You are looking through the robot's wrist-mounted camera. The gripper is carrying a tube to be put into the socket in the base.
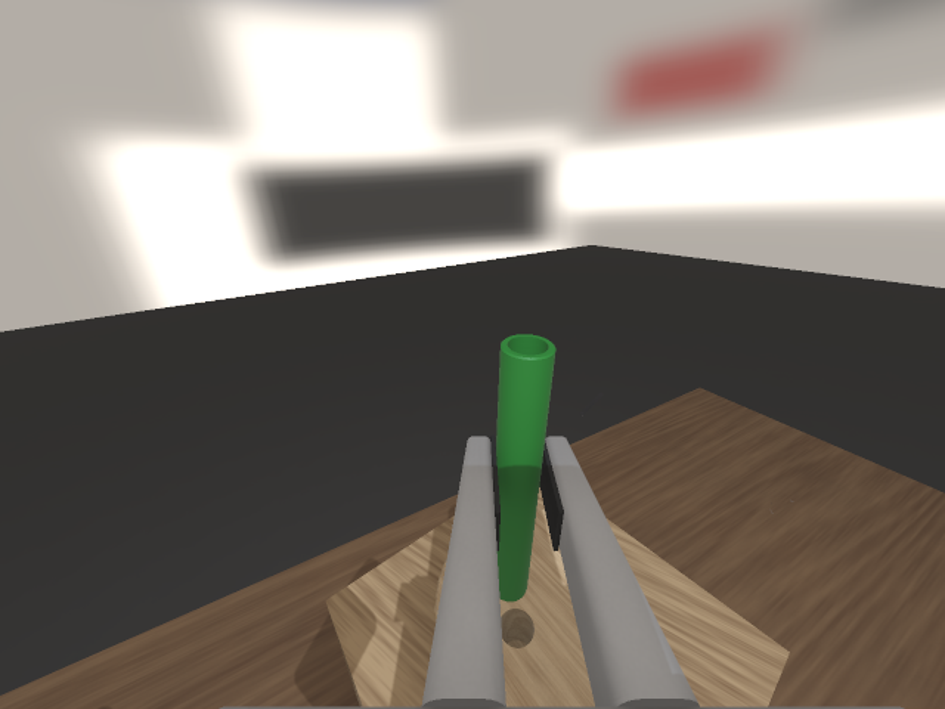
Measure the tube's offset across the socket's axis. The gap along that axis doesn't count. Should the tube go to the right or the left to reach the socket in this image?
The right
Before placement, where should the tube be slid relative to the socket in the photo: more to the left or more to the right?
It should be slid more to the right.
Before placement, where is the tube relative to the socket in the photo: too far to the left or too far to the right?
It's too far to the left.
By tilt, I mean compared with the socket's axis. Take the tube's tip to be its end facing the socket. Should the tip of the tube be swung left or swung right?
It should be swung right.
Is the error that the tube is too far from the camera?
No
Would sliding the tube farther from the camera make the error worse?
No
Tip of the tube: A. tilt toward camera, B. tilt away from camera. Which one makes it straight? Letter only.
A
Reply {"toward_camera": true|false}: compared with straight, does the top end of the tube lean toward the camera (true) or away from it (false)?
{"toward_camera": true}
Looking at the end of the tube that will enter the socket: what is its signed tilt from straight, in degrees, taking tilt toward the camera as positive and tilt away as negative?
-3.6°
